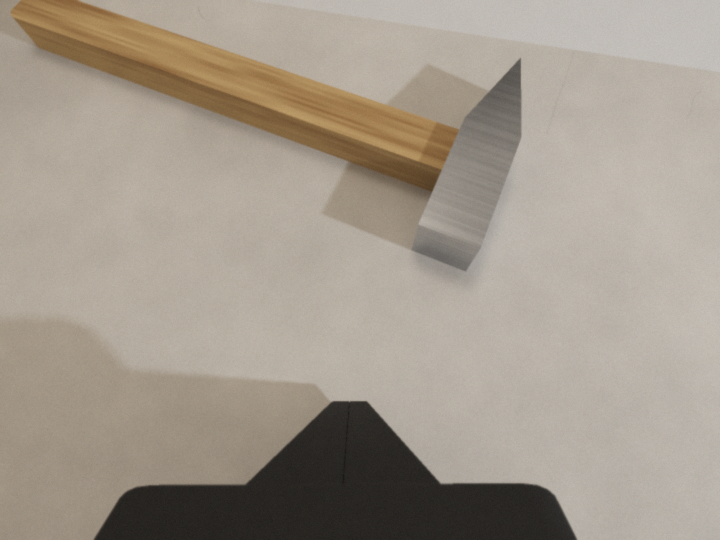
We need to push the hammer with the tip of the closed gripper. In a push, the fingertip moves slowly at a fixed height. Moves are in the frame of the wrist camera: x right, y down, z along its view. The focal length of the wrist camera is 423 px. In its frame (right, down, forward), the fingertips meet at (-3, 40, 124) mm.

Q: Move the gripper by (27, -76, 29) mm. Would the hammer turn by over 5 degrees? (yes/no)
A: no
